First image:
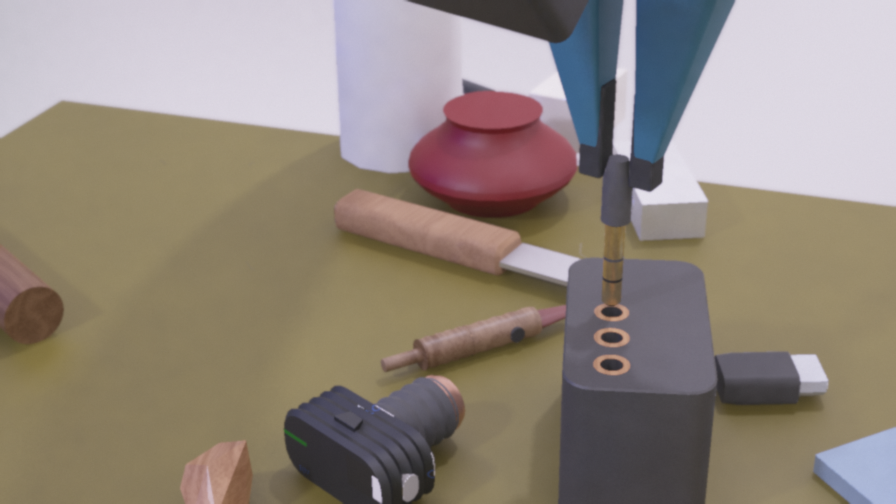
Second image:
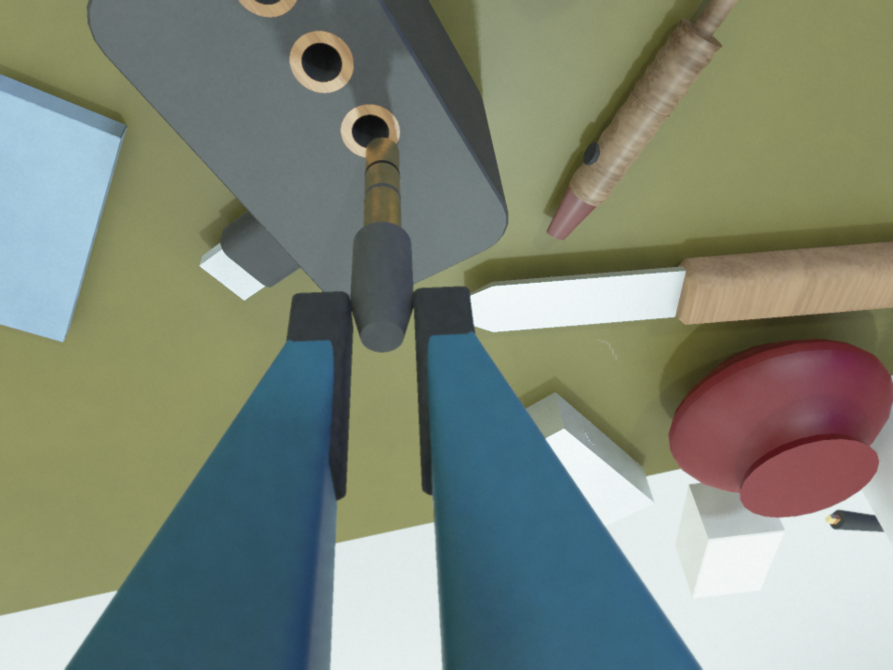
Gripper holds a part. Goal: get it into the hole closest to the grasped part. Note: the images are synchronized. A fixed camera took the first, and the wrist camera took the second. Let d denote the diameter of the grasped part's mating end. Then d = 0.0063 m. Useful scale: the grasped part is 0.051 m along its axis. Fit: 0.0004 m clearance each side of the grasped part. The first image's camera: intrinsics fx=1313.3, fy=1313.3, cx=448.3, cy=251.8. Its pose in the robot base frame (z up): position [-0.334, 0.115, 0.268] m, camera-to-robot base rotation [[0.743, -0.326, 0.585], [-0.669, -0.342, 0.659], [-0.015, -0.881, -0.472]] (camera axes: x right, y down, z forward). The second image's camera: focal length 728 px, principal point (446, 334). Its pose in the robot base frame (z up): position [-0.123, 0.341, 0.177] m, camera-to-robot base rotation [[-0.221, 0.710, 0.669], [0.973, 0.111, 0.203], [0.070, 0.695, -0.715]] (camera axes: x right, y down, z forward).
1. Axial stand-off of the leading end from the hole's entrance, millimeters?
1.3 mm
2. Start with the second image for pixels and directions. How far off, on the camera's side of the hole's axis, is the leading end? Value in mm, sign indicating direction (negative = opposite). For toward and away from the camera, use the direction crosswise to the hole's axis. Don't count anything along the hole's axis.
-3.0
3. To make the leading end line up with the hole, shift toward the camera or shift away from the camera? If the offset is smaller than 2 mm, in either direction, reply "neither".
Toward
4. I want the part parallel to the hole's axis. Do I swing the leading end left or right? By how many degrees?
0°
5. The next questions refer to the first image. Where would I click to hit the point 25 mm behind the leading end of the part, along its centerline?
(614, 234)
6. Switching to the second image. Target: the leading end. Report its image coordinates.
(382, 150)
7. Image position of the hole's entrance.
(370, 131)
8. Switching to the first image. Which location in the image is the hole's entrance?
(611, 312)
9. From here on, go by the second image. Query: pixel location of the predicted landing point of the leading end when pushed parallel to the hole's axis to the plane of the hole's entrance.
(382, 146)
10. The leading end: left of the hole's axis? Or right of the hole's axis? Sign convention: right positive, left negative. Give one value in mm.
2.3
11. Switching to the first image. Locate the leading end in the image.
(611, 302)
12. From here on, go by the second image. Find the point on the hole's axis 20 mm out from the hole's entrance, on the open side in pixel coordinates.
(369, 190)
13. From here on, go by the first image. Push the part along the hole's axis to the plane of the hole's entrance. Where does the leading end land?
(610, 306)
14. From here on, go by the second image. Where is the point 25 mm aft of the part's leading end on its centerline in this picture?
(382, 227)
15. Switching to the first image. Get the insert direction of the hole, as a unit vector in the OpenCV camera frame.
[0.02, 0.88, 0.47]
